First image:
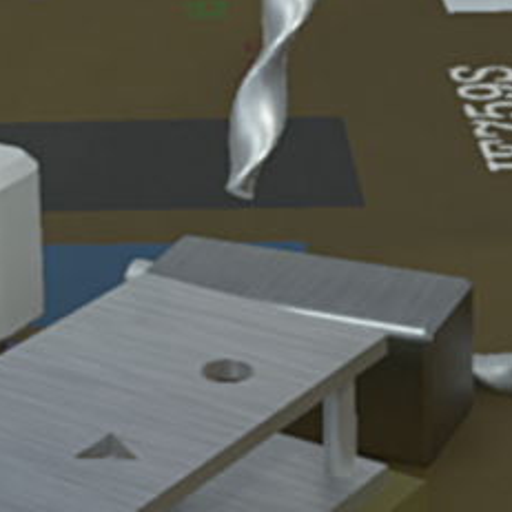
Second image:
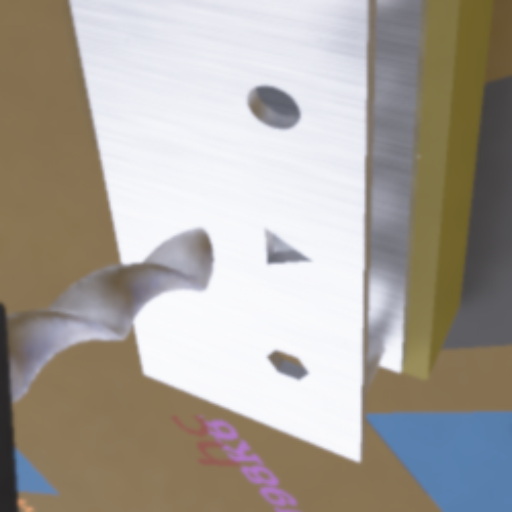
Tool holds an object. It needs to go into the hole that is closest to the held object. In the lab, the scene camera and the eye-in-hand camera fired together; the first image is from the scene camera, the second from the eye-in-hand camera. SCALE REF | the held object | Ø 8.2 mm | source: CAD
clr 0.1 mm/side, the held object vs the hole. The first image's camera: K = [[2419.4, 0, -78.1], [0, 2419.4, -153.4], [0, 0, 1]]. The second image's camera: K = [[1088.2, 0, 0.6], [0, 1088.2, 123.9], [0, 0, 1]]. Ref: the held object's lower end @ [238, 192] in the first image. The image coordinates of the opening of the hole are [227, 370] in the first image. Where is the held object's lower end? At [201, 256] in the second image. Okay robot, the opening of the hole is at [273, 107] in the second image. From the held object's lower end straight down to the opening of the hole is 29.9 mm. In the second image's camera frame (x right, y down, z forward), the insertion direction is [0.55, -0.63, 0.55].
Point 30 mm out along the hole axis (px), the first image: [222, 188]
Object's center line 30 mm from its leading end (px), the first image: [286, 4]
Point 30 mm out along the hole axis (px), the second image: [180, 249]
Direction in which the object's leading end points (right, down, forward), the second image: [0.59, -0.14, 0.79]
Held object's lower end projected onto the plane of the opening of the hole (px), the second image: [292, 113]
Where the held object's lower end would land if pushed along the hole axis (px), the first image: [243, 376]
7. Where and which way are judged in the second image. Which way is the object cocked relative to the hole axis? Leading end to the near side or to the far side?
Far side
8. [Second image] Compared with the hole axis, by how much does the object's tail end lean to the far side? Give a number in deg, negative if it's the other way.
-29.1
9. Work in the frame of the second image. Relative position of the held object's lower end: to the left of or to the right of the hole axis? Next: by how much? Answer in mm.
Right, 2.8 mm
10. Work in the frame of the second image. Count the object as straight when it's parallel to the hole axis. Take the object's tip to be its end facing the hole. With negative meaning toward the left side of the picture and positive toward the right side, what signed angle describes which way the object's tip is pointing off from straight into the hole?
+14.6°
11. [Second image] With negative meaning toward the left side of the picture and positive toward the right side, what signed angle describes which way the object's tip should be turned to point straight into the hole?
-14.6°
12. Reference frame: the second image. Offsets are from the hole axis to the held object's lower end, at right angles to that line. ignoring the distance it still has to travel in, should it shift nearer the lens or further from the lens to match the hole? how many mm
further from the lens, 1.1 mm
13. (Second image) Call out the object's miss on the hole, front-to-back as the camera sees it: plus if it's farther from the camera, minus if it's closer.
-1.1 mm
